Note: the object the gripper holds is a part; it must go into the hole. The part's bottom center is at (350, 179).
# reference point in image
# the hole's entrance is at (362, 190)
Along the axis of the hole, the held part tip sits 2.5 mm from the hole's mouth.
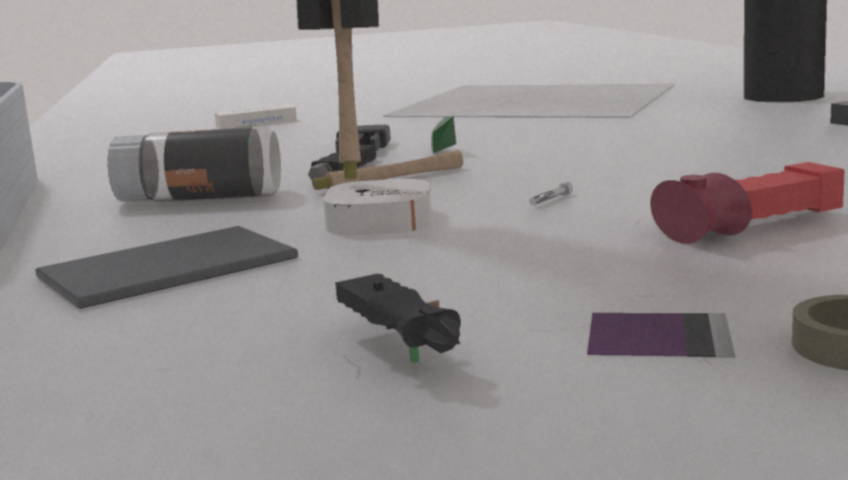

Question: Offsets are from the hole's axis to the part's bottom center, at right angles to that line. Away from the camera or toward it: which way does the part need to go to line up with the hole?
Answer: toward
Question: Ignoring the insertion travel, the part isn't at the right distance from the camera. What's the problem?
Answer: It's too far from the camera.
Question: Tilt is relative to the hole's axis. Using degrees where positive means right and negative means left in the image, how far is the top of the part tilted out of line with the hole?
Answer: 2°
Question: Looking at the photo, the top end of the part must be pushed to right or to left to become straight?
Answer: left
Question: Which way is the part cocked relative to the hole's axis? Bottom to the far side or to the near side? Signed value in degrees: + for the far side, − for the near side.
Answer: -19
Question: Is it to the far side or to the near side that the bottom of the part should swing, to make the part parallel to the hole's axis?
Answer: far side
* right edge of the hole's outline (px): (370, 190)
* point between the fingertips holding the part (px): (338, 28)
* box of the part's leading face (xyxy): [345, 178, 356, 179]
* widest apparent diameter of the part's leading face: 11 px
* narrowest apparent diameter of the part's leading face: 1 px
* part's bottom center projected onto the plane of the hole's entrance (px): (351, 186)
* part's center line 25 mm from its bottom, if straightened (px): (344, 107)
